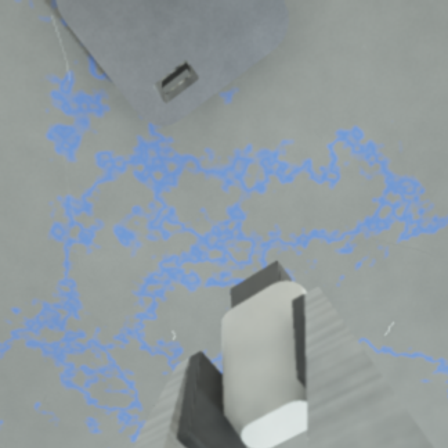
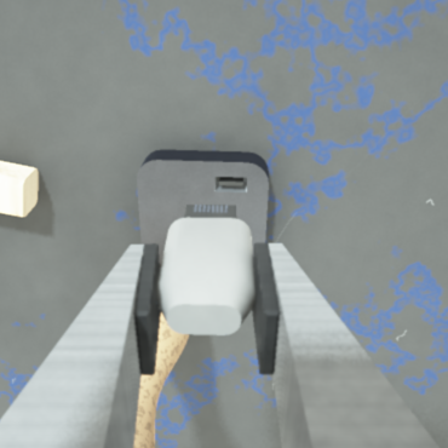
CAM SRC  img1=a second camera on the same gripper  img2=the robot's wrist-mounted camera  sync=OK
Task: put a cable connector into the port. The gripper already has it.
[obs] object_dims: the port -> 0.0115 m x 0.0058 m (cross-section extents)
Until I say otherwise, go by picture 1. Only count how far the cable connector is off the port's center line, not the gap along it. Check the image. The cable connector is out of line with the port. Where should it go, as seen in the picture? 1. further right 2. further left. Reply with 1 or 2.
2

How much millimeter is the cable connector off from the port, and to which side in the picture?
11.5 mm to the right

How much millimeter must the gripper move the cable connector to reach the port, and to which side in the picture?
11.5 mm to the left

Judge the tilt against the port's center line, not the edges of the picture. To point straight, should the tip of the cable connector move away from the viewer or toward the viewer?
away

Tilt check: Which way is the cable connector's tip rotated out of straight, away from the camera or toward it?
The tip is rotated 2° toward the camera.

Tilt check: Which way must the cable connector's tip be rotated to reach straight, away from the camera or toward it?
The tip must be rotated 2° away from the camera.

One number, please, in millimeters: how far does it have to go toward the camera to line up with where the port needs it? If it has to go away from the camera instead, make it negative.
+21.0 mm

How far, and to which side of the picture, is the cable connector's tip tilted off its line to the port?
3° to the right
